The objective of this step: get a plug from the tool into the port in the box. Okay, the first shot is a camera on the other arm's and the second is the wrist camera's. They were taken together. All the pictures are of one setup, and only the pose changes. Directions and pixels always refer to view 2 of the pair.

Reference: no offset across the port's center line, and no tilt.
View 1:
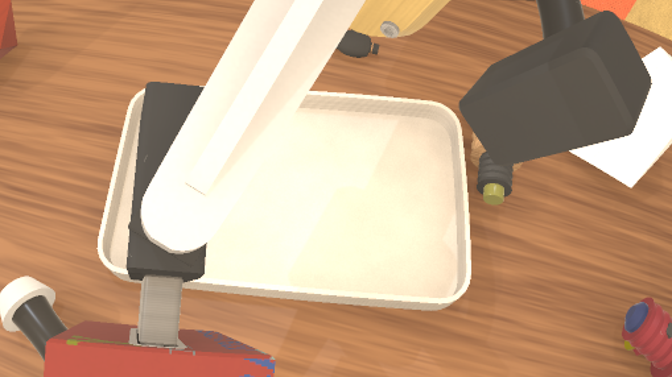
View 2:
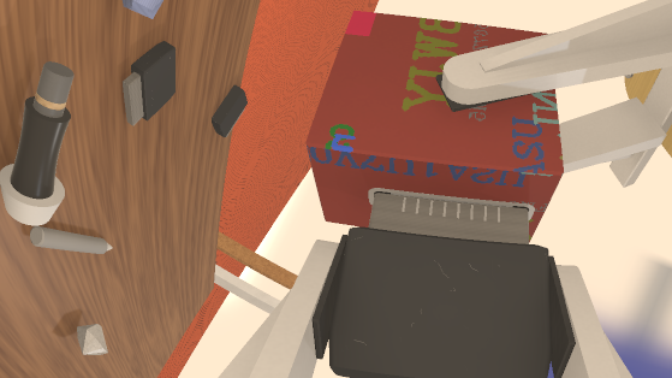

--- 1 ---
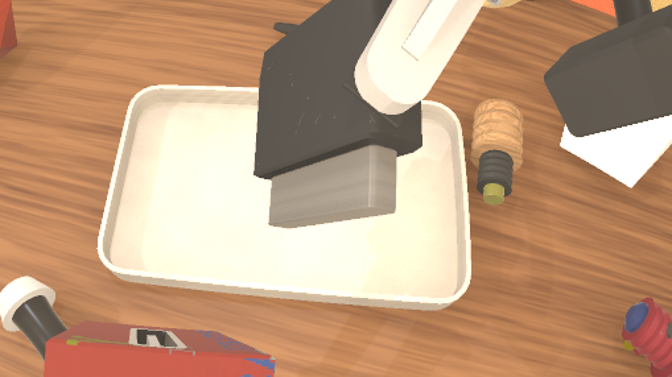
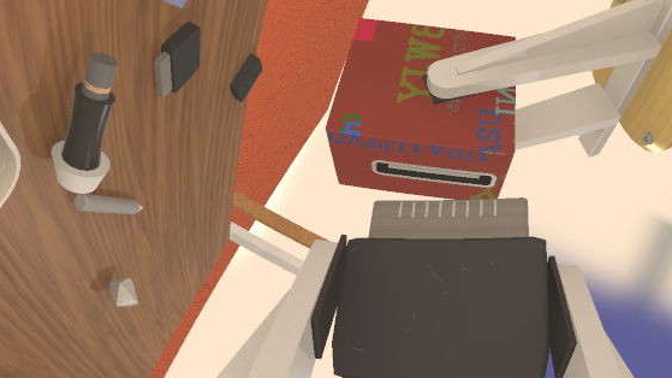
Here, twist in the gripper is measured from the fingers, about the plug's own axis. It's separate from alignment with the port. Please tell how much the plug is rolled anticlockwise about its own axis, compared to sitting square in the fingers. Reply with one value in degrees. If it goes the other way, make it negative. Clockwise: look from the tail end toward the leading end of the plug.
14
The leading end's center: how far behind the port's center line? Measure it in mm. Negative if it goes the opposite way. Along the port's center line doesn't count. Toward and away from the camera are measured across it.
-27.3
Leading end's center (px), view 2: [449, 205]
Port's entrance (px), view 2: [433, 174]
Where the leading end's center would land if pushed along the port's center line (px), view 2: [458, 120]

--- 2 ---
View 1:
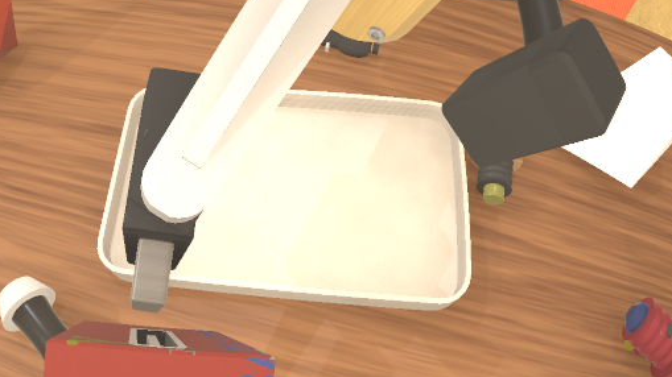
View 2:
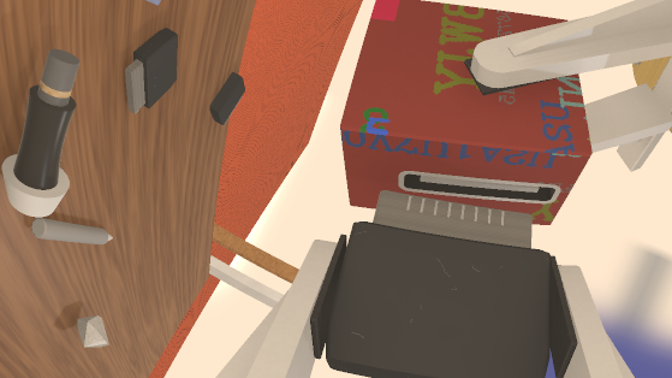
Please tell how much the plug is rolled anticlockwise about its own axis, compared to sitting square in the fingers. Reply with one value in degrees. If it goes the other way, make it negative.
-2
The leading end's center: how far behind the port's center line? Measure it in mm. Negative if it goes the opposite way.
1.1
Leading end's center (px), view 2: [455, 209]
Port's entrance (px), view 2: [479, 188]
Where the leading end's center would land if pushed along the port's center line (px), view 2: [456, 190]

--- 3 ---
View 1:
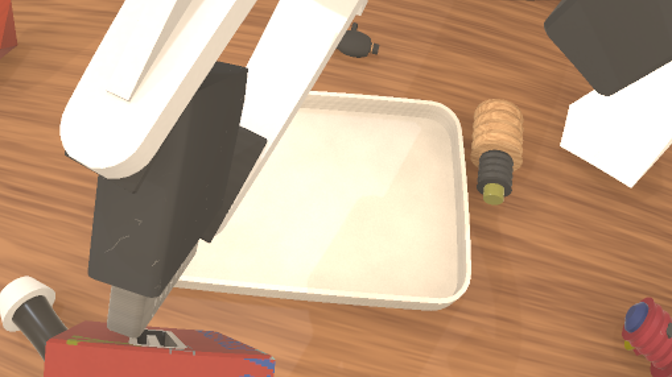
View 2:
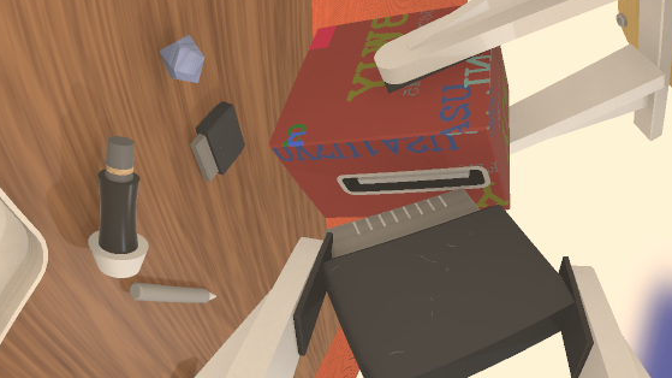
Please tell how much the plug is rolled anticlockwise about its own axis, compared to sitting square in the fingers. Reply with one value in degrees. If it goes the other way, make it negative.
4
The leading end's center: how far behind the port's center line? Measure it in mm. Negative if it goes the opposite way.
0.9
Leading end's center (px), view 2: [396, 216]
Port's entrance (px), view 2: [411, 182]
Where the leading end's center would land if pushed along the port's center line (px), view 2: [402, 182]

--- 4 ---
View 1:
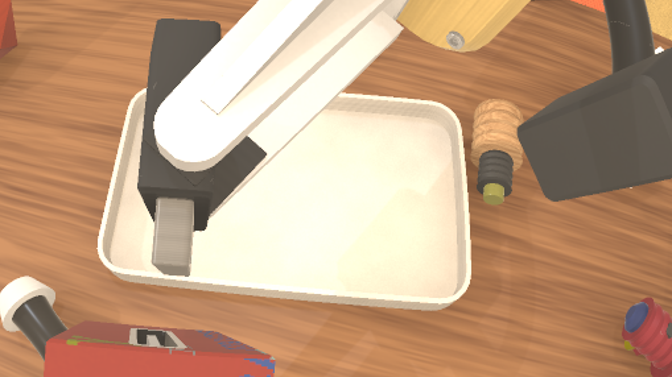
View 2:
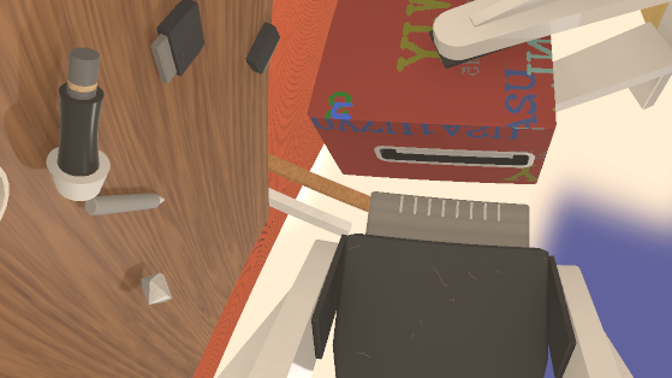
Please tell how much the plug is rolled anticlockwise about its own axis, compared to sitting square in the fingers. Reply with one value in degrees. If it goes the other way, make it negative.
0
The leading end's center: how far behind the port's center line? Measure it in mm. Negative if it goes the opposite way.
-2.4
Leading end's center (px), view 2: [450, 202]
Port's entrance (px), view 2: [454, 157]
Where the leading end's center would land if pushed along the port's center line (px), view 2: [453, 152]

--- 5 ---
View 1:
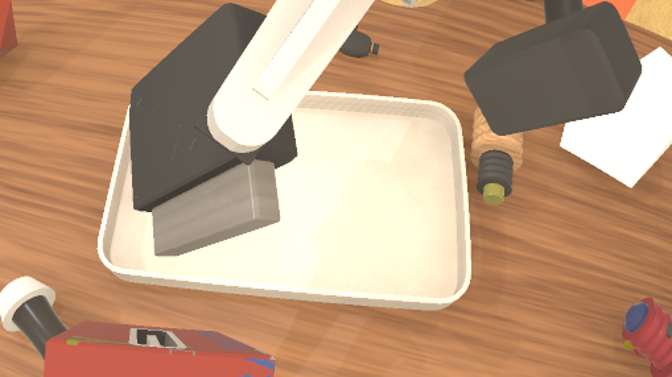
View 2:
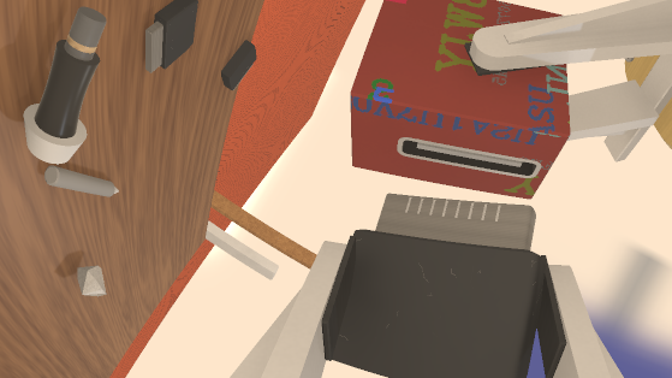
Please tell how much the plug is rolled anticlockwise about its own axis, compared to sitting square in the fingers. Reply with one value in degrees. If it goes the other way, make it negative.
24
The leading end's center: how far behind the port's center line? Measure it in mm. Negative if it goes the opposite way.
-8.8
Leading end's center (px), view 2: [458, 204]
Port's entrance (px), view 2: [469, 158]
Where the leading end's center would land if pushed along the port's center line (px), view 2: [466, 137]
